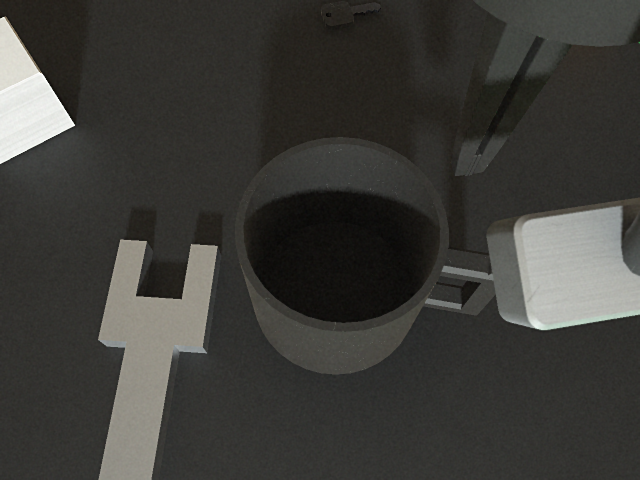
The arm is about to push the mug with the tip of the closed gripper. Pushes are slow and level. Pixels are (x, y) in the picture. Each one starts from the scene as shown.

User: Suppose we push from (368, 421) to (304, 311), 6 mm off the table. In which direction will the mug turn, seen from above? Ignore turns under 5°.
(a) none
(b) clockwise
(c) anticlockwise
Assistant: b

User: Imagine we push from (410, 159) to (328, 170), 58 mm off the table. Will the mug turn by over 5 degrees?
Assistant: Yes

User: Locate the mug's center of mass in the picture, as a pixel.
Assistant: (349, 271)

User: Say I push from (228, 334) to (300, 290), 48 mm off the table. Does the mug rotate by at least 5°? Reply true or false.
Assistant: false

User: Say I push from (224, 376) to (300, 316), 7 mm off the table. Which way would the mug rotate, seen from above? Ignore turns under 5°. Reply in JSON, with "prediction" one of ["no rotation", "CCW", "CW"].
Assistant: {"prediction": "no rotation"}

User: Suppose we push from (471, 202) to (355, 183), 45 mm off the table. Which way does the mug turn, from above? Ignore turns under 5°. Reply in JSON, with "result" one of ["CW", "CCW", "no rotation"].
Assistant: {"result": "CCW"}

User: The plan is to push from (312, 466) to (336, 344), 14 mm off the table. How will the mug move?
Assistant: It slides along with almost no turn.

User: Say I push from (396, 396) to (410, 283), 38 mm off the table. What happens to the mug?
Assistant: It slides, and turns counterclockwise by about 20° (seen from above).

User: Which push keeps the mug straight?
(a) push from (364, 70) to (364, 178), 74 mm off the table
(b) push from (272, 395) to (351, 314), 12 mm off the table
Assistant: (a)
